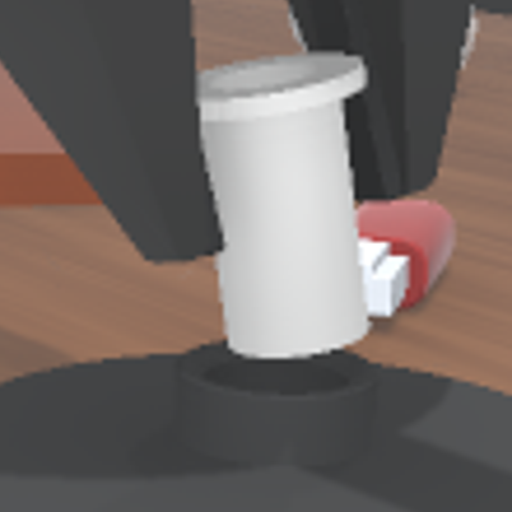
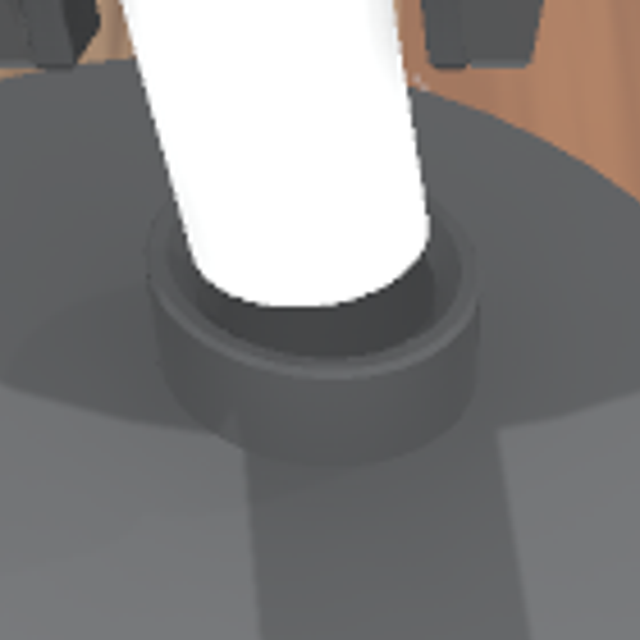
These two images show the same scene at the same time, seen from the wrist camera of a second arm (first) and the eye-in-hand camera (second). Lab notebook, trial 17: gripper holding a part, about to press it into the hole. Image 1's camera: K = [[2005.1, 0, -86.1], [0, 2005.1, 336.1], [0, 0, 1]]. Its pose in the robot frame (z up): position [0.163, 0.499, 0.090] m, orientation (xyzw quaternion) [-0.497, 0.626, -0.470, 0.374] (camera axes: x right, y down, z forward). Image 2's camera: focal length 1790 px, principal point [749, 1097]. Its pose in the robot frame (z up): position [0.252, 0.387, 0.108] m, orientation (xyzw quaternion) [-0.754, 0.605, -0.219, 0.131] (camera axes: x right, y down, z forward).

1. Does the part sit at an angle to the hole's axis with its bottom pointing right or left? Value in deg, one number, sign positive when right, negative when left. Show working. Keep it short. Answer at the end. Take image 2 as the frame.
Bottom at [310, 234]
10 mm back along its center line: [273, 65]
If it were straight, that would be at [302, 75]
The difference has a component of 29.0 px left
At about 18.65 px/mm, that's 29.0 / 18.65 = 1.6 mm
Its tail end leans asin(1.6 / 10) = 9° that way, so its bottom points right
So: 9
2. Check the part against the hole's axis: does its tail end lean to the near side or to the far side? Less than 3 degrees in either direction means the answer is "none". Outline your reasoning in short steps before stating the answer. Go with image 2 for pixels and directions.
If it were straight, the part would be seen about 53° from end-on
It's seen about 58° from end-on
Its tail end leans 58 - 53 = 5° to the far side, so its bottom points to the near side
So: far side
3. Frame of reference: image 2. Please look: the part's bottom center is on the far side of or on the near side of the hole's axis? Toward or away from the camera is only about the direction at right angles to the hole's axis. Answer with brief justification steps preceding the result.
Image 2: bottom at [310, 234], hole at [316, 257]
Image 1: bottom at [298, 334], hole at [276, 365]
Let g be the gap along the axis, d the offset away from image 2's camera, and s the offset to the right in image 2
s ≈ -0.3 mm
In image 2 it looks 1.2 mm out along the axis: 0.79 g + 0.61 d = 1.2
In image 1 it looks 2.0 mm across the axis (right is positive): -0.67 d + 0.74 s = 2.0
Solving: g = 4.1 mm, d = -3.3 mm
So: near side
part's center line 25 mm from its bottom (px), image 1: [265, 92]
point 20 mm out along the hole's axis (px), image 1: [285, 174]
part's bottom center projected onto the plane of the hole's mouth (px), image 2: [313, 293]
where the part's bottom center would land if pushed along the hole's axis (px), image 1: [296, 373]
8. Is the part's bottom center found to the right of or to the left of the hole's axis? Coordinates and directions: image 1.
right
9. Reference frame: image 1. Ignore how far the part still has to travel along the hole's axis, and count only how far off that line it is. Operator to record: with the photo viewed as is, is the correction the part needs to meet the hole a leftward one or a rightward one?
Leftward
